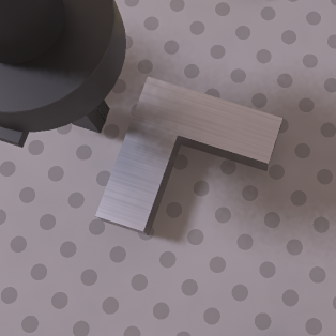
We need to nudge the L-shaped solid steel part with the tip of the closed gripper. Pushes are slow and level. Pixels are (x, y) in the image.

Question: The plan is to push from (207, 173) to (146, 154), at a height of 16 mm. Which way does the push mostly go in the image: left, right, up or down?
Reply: left

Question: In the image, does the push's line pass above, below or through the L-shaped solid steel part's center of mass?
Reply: Below it

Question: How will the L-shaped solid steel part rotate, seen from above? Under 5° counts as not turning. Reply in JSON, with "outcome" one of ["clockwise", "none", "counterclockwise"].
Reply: {"outcome": "clockwise"}
